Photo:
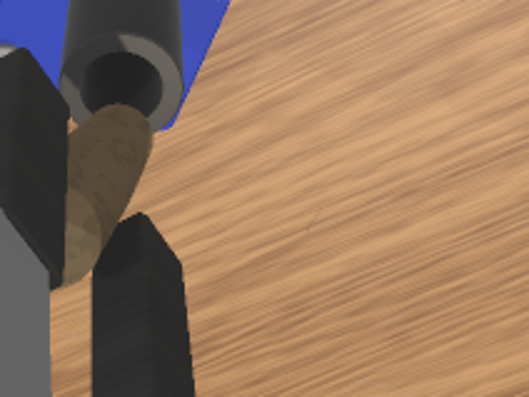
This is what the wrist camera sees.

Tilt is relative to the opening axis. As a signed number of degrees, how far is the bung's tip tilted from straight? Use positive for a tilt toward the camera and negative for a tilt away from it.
-16°
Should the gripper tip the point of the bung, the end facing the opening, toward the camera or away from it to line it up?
Toward the camera
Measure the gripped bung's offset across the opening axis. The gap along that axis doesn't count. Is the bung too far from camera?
Yes
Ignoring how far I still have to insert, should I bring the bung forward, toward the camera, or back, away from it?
I should bring it forward.
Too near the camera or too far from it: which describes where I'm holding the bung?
Too far from it.
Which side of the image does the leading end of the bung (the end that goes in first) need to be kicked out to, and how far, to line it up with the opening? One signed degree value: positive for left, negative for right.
11°
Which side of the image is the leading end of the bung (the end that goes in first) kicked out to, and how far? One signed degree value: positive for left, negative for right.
-11°
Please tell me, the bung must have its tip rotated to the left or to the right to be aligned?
To the left.
